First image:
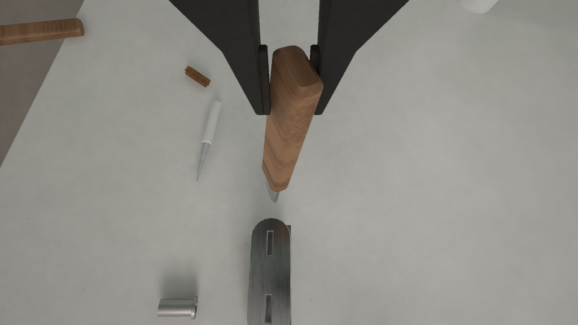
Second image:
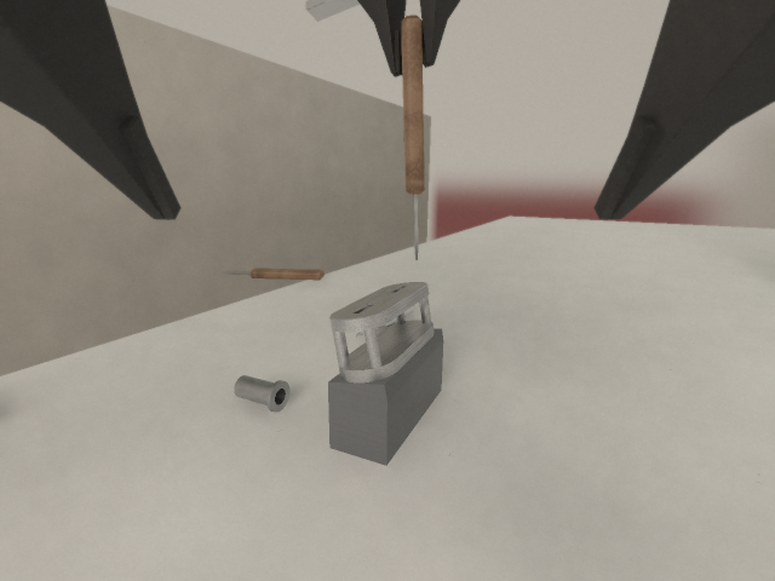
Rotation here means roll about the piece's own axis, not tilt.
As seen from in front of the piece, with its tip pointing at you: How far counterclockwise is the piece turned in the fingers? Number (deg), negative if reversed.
-25

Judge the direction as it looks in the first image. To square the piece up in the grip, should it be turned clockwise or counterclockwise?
Clockwise

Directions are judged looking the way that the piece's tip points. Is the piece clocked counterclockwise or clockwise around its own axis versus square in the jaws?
Counterclockwise

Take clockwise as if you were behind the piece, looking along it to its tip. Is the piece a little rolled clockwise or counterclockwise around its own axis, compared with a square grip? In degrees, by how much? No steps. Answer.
Counterclockwise, 25 deg
